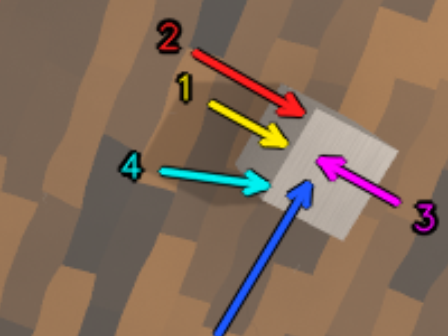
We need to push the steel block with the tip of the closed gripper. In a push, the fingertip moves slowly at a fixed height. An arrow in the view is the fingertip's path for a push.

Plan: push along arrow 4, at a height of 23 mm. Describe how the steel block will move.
It slides, and turns counterclockwise by about 20° (seen from above).

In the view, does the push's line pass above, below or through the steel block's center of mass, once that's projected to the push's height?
Below it

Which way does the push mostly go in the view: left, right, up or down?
right
